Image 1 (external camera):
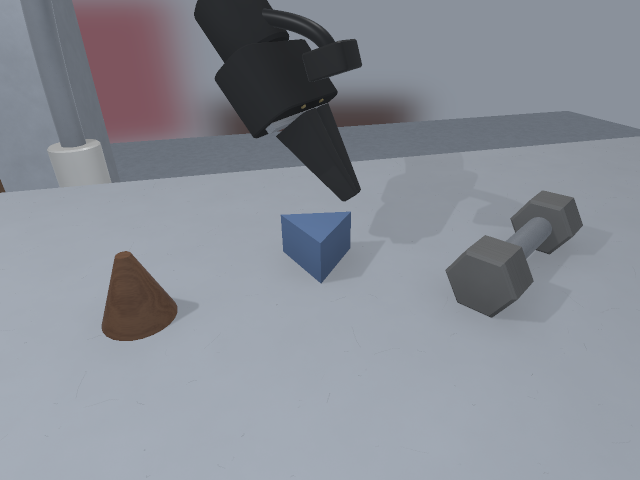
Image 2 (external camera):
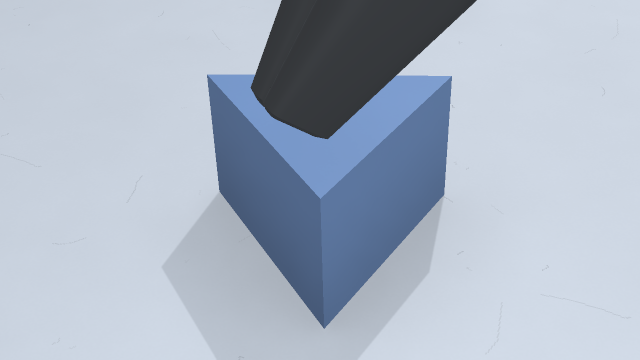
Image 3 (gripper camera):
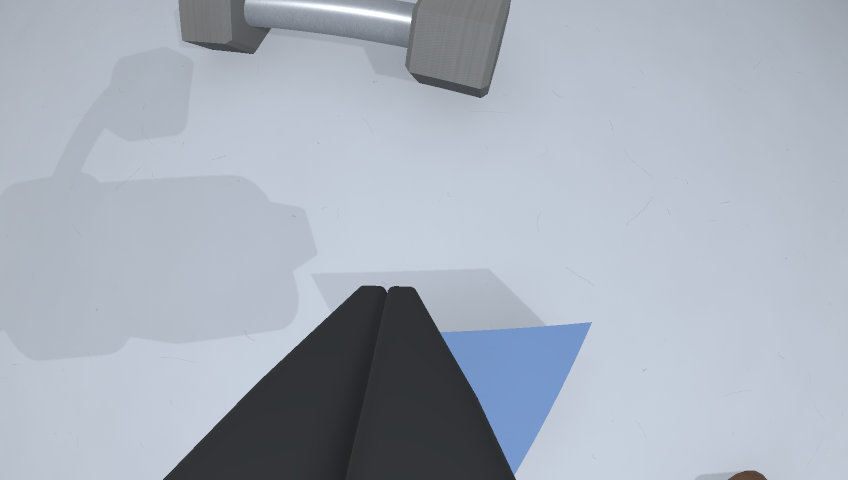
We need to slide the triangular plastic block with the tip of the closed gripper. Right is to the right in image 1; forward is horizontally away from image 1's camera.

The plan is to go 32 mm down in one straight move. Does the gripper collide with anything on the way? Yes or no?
Yes
